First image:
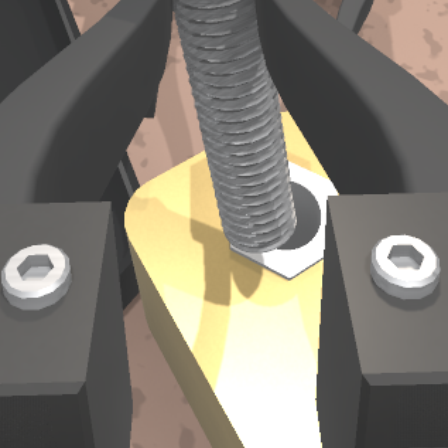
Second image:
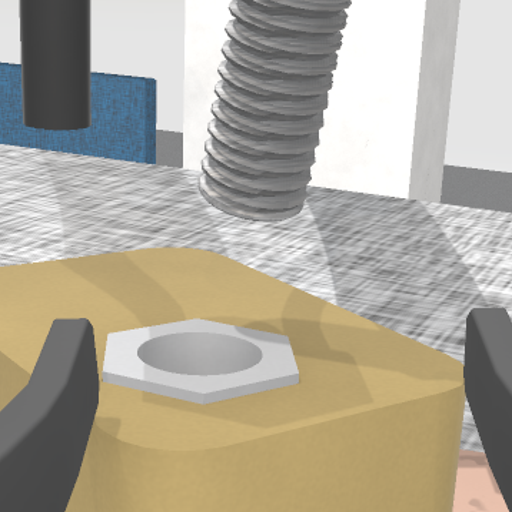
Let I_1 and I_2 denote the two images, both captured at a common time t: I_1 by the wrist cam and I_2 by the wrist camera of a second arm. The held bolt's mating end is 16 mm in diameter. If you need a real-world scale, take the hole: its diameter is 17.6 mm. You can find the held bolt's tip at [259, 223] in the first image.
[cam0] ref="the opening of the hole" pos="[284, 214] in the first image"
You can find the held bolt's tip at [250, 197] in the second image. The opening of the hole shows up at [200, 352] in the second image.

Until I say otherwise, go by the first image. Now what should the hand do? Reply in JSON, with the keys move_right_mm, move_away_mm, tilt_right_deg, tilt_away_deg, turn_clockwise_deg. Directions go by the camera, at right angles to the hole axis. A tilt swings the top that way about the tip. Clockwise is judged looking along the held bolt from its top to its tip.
{"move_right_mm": 5.4, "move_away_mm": 12.2, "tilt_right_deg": 9, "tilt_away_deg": -13, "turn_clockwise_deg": 0}
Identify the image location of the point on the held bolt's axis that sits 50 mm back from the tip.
[225, 36]
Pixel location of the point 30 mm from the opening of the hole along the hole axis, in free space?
[291, 149]
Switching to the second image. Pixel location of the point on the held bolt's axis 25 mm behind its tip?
[285, 27]
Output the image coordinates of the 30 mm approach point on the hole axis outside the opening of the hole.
[205, 137]
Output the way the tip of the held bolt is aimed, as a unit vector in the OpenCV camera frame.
[-0.20, 0.80, 0.56]
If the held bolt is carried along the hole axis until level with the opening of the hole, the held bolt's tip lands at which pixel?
[245, 327]
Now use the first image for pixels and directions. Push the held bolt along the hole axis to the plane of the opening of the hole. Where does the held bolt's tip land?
[257, 261]
